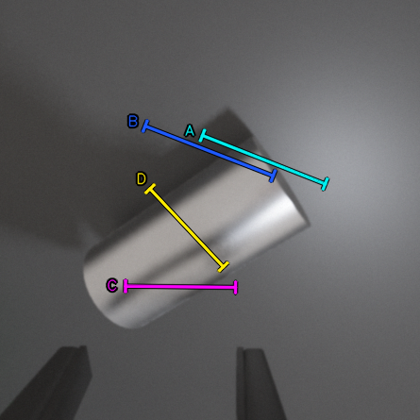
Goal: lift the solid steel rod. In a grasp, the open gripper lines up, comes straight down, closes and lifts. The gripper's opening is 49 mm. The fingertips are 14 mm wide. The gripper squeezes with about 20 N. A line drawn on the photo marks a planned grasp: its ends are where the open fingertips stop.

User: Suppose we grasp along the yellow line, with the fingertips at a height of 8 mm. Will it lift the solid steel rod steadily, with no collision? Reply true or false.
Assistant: true
